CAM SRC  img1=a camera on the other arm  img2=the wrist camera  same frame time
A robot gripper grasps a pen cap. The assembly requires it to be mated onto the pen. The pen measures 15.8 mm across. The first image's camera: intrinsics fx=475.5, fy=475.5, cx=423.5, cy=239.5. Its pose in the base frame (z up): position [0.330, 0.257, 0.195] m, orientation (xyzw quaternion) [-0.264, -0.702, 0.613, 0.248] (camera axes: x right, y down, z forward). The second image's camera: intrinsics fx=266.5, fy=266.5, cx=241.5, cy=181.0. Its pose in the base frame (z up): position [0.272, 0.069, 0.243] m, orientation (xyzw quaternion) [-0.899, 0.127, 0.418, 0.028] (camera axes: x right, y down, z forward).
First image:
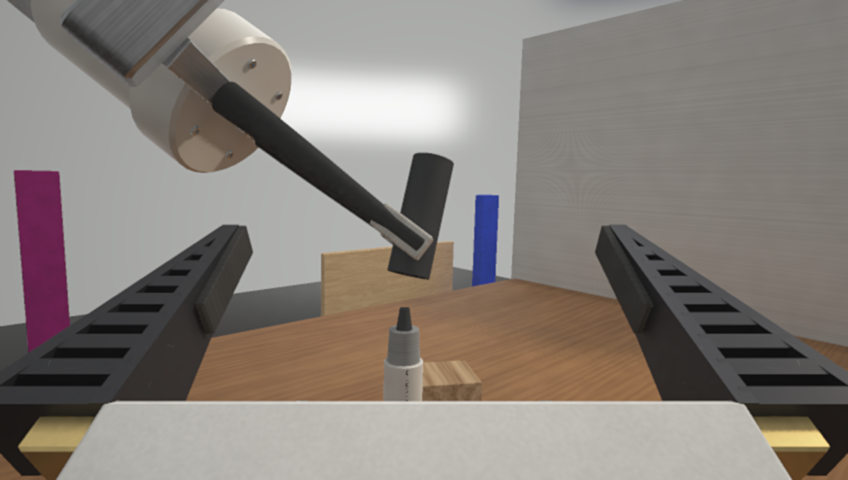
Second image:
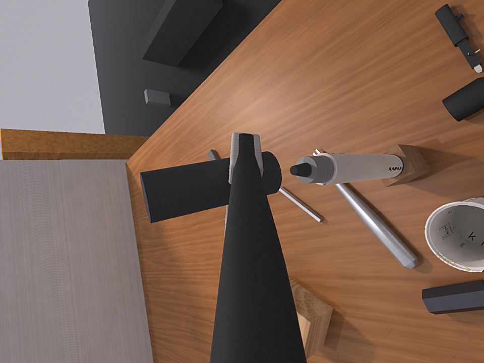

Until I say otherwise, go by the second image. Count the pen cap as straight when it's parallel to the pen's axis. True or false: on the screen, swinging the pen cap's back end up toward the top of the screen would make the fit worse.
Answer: False
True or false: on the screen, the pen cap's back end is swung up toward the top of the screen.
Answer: False
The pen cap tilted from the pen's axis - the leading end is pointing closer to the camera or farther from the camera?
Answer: Closer
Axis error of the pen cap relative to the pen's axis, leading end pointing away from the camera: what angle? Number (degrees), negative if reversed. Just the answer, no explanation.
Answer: -17
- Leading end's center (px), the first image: (408, 275)
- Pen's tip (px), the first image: (404, 308)
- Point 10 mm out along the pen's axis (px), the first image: (405, 287)
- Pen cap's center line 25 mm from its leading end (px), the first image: (419, 223)
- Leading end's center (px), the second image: (270, 172)
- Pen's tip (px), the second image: (293, 170)
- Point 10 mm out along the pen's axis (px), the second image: (280, 171)
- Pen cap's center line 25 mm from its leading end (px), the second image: (221, 182)
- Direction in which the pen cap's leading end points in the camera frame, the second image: [0.90, -0.19, 0.39]
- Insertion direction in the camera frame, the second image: [0.76, -0.06, 0.65]
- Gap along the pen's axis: 16 mm
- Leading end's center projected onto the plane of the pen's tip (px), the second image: (291, 171)
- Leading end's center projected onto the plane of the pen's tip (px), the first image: (407, 307)
